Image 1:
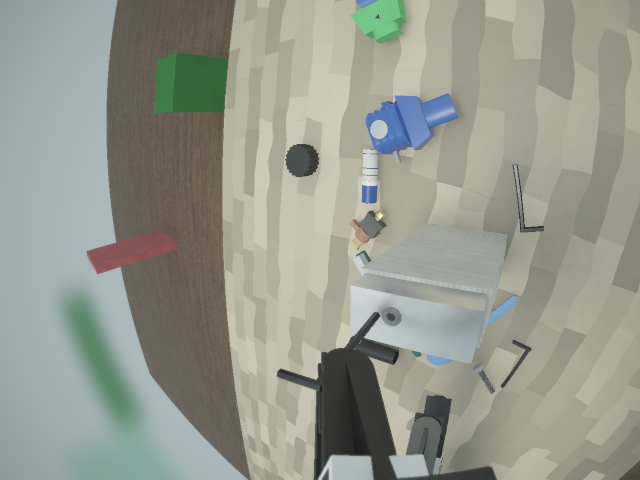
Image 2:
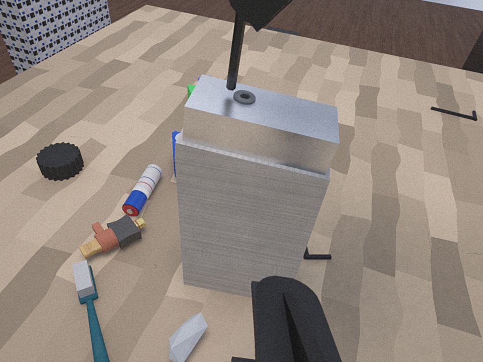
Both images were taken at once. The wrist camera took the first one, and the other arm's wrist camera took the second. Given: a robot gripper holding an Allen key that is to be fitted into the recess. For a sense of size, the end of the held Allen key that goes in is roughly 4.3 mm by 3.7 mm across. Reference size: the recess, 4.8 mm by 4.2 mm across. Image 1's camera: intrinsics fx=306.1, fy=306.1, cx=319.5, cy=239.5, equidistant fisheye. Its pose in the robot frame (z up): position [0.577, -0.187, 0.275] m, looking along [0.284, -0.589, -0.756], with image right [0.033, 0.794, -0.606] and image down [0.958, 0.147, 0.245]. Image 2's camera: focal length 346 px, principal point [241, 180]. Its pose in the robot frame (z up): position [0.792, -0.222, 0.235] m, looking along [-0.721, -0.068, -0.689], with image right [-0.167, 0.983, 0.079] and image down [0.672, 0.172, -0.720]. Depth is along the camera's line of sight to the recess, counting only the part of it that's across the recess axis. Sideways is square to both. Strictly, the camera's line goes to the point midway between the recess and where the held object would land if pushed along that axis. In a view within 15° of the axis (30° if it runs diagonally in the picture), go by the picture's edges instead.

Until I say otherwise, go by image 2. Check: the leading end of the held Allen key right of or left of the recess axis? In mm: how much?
left, 6.7 mm

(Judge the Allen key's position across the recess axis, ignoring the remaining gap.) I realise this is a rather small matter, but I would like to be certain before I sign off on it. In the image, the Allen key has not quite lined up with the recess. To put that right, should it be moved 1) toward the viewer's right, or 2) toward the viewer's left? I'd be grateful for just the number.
1

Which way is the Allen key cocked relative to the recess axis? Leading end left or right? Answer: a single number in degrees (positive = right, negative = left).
1

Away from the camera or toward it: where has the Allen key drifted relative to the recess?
Away from it

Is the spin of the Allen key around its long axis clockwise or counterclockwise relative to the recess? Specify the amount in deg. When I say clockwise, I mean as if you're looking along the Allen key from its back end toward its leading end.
Can't tell exactly from this view: probably between 10 degrees clockwise and 21 degrees counterclockwise. I'd look again from closer, or from another side.

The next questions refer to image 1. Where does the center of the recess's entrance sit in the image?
[390, 317]

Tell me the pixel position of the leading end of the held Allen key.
[376, 315]

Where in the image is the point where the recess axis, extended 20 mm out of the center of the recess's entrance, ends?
[374, 338]

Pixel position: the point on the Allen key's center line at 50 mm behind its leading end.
[321, 381]

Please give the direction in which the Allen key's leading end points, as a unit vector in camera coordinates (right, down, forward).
[0.54, -0.32, 0.78]

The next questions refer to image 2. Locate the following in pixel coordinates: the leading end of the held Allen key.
[230, 88]

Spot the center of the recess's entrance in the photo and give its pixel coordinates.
[244, 95]

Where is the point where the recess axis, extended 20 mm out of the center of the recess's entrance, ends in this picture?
[253, 52]

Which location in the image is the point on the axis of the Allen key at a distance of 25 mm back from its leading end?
[238, 33]

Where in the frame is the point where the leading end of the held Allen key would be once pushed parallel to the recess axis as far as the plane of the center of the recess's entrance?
[230, 91]

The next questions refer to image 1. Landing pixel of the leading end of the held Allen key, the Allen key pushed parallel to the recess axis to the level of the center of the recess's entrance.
[377, 313]
